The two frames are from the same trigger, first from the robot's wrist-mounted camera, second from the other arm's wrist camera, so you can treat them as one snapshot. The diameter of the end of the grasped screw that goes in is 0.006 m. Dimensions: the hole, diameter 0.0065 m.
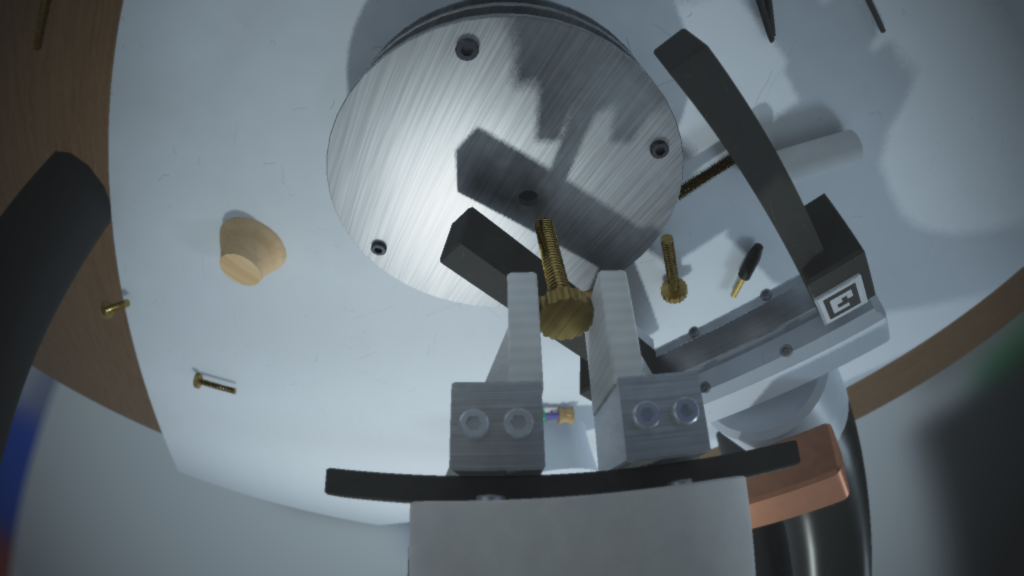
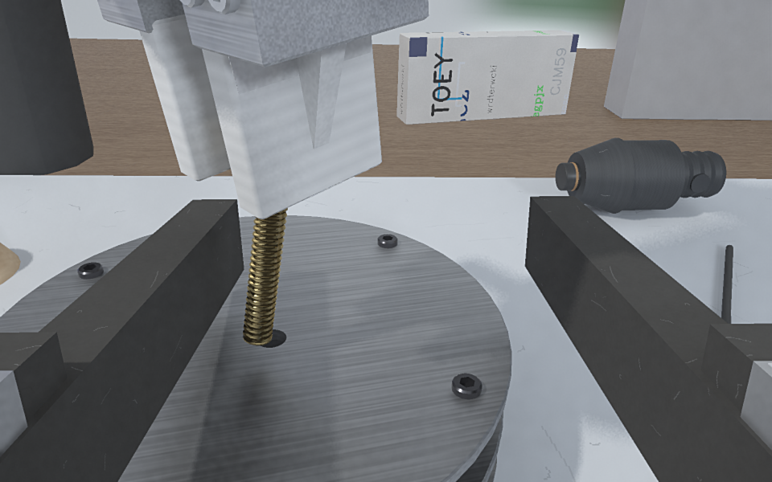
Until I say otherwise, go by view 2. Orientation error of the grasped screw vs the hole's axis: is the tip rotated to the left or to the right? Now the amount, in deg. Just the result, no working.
left, 9.9°
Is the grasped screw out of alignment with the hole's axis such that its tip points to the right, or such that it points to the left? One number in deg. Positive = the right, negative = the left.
-9.9
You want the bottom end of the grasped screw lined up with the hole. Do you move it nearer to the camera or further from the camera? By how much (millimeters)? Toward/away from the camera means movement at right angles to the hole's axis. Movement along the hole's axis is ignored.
further, 7.0 mm
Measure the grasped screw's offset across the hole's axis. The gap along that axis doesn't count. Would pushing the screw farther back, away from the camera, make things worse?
No
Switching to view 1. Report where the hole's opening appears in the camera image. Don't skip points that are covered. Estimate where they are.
[528, 198]
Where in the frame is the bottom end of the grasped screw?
[543, 224]
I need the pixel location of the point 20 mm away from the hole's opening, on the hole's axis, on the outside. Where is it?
[531, 242]
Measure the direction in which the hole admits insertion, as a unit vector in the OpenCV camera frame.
[-0.02, -0.77, 0.63]
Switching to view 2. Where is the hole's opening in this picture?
[271, 338]
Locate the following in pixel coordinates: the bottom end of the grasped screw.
[257, 338]
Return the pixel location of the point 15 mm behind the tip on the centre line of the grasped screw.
[264, 272]
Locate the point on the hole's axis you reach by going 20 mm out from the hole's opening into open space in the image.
[264, 259]
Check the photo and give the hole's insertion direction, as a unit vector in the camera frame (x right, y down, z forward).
[-0.03, 0.88, 0.47]
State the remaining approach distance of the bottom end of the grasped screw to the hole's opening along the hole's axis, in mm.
5.9 mm
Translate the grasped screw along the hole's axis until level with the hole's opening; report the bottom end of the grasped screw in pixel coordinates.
[259, 360]
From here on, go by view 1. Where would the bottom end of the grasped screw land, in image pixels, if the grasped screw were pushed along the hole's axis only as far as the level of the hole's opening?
[542, 212]
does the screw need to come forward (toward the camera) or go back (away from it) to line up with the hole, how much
forward, 6.4 mm
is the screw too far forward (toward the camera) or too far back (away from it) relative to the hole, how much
too far back, 6.4 mm
